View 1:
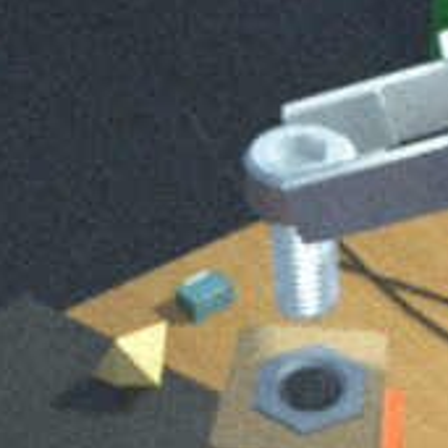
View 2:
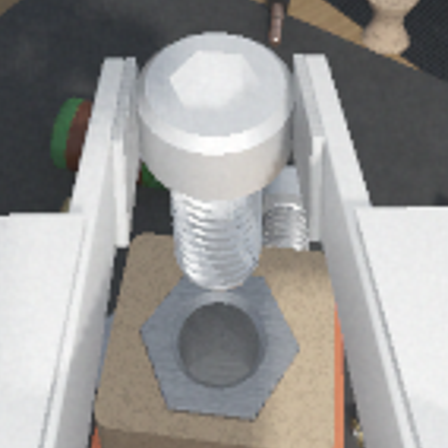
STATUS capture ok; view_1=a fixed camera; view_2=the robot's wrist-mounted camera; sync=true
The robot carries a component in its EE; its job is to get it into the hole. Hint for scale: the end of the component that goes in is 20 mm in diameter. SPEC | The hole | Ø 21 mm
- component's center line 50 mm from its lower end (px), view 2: (215, 100)
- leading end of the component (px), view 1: (306, 300)
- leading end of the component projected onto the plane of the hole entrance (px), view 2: (218, 336)
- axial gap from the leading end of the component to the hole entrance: 36 mm
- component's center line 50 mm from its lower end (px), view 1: (300, 166)
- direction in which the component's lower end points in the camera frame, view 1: [0.02, 0.82, 0.57]
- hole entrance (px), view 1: (310, 384)
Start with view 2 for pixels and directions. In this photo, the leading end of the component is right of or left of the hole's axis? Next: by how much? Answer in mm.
0 mm
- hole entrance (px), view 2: (218, 337)
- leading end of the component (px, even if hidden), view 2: (218, 252)
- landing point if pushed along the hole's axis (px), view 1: (309, 384)
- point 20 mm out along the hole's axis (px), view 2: (218, 292)
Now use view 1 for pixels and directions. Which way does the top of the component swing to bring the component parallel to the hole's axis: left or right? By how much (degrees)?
0°
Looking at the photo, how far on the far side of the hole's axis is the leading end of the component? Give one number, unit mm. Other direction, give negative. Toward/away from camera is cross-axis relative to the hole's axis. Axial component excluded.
0
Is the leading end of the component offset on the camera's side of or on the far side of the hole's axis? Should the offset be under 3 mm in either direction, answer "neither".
neither
